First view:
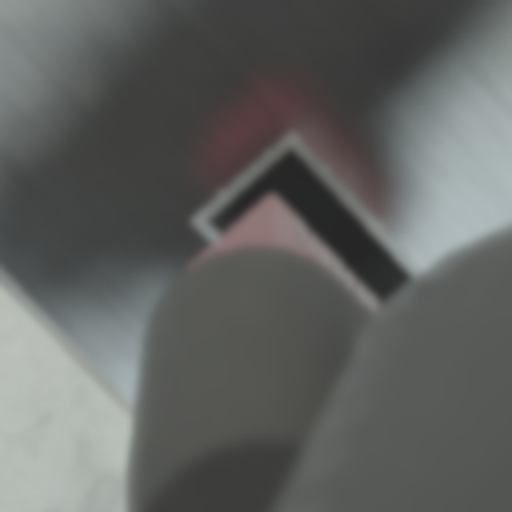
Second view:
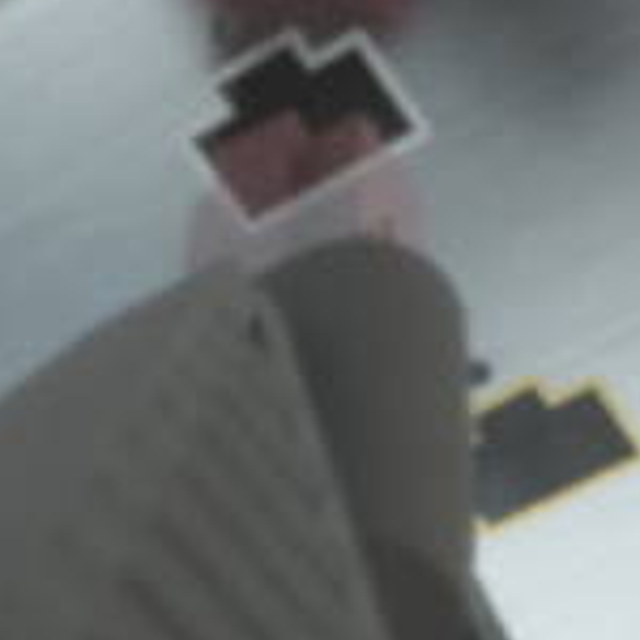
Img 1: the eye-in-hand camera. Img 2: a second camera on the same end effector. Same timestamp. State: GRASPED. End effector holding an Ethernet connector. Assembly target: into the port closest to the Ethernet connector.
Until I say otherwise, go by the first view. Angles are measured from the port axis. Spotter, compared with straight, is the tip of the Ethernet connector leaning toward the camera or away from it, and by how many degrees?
Toward the camera, 1.5°
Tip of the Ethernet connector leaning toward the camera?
Yes
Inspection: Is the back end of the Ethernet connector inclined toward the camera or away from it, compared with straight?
The back end is inclined 1.5° away from the camera.
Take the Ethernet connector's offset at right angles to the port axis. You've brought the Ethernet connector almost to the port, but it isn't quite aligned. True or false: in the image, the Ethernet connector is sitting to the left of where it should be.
True
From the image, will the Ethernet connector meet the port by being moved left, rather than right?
No
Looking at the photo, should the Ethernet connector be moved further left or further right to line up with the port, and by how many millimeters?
Further right, 1.1 mm
